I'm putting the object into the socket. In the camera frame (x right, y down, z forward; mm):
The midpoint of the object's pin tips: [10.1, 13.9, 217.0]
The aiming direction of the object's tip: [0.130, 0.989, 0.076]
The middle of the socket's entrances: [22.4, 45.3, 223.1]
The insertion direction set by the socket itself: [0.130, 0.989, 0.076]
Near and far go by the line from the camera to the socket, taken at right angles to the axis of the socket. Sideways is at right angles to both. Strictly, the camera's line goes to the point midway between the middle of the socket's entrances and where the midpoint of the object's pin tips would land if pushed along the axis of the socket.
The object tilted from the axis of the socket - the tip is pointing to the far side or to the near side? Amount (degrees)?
0°
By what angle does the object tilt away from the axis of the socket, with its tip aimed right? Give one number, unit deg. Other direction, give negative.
0
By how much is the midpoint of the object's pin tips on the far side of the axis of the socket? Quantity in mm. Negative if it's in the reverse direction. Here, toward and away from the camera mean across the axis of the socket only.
-4
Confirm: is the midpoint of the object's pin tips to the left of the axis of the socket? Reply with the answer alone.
yes
